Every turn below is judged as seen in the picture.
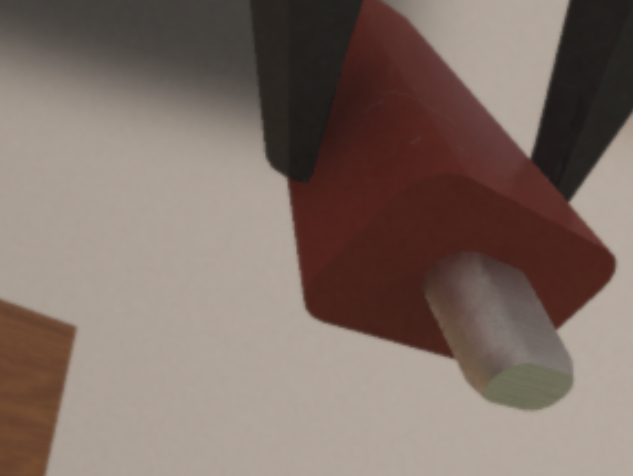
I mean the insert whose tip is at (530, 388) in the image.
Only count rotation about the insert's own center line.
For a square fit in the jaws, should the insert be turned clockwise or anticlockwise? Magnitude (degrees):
14 degrees anticlockwise
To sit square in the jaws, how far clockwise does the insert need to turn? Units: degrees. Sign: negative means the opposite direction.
-14
